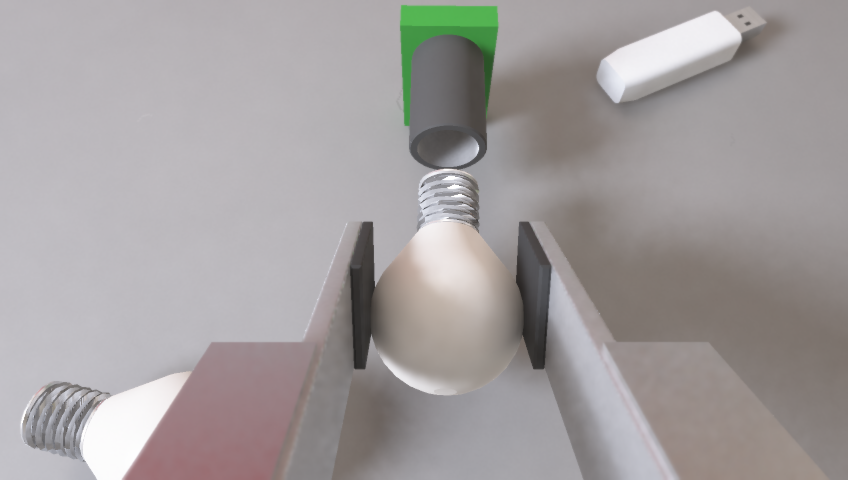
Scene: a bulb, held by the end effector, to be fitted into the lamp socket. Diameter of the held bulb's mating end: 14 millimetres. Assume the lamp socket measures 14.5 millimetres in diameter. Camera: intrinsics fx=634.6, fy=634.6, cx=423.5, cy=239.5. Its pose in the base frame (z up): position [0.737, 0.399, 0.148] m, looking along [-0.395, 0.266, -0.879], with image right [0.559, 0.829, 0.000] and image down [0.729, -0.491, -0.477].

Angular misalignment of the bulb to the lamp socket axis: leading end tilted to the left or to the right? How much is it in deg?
1° right

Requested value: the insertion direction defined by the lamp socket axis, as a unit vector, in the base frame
[-0.82, 0.57, 0.00]

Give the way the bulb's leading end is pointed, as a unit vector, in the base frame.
[-0.81, 0.59, -0.01]

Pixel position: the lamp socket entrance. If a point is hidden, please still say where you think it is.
(448, 149)

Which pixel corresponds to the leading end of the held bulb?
(448, 184)

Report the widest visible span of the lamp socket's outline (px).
61

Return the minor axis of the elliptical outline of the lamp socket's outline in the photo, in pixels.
37

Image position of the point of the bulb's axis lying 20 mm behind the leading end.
(447, 262)

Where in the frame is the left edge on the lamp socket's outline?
(417, 149)

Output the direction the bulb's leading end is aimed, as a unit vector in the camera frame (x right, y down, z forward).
[0.03, -0.87, 0.48]

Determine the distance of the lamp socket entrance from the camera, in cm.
15.1 cm

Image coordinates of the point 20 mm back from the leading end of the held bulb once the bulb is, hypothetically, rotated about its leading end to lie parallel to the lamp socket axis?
(449, 263)

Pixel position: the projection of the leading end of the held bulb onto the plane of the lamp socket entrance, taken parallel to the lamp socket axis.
(448, 149)

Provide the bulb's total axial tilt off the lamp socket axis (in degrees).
1
